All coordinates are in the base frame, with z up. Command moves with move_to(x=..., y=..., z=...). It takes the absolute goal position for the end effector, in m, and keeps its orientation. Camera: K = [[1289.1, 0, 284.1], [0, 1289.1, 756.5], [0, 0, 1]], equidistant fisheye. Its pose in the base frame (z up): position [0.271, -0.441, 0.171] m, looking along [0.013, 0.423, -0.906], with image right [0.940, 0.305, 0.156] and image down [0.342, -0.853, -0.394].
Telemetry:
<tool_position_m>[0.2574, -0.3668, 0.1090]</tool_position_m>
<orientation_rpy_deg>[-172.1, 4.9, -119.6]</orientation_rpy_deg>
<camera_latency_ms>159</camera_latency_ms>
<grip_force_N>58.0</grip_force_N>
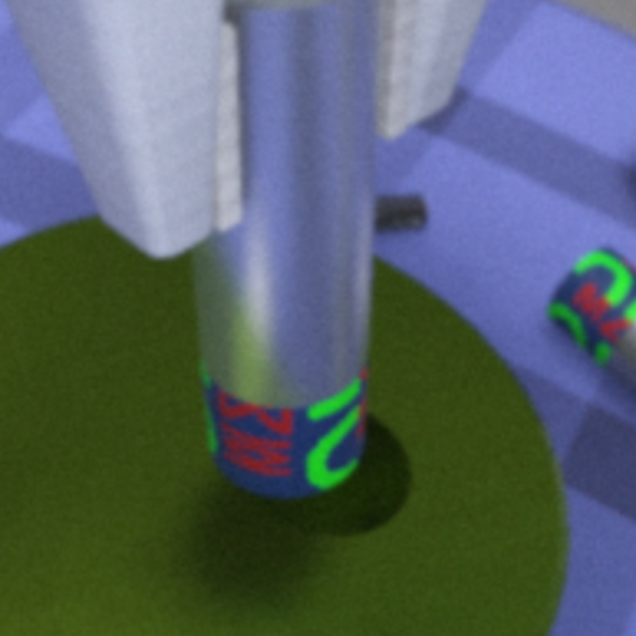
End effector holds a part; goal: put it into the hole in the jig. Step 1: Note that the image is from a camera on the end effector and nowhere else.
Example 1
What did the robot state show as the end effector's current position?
[0.2574, -0.3668, 0.1090]

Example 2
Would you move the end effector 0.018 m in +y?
move_to(x=0.2574, y=-0.3488, z=0.1090)

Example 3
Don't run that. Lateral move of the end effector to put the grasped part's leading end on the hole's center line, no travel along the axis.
move_to(x=0.2616, y=-0.3622, z=0.1090)
